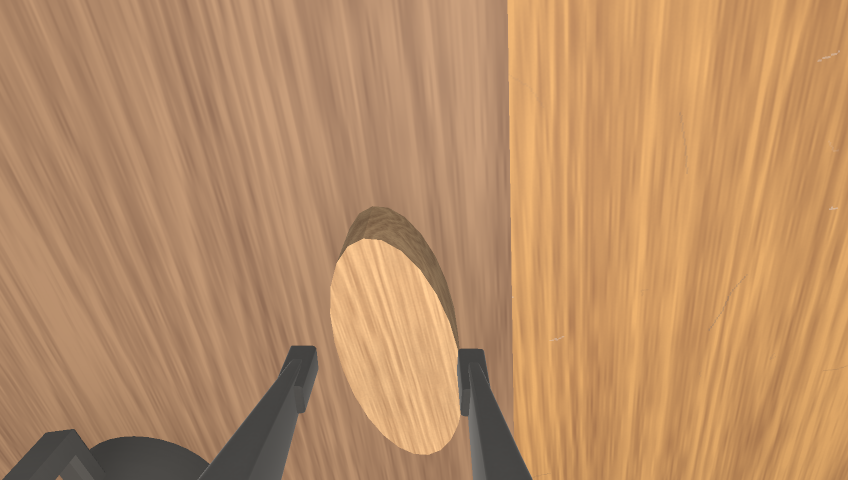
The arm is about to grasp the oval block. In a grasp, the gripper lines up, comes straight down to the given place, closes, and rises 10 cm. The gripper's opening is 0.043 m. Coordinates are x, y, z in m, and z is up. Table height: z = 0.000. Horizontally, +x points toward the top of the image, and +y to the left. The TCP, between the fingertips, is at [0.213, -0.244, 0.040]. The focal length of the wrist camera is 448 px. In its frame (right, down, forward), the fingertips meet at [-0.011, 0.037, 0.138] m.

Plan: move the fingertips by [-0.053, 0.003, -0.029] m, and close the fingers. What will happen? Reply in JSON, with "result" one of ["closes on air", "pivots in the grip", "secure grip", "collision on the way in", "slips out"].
{"result": "collision on the way in"}

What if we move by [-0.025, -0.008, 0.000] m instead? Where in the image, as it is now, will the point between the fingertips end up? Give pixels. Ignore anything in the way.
[414, 418]

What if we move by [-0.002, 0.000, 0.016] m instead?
[383, 402]

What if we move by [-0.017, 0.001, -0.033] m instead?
[392, 335]

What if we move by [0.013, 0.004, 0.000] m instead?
[371, 325]

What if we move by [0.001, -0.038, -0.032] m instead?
[495, 299]

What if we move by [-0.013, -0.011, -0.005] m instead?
[424, 379]
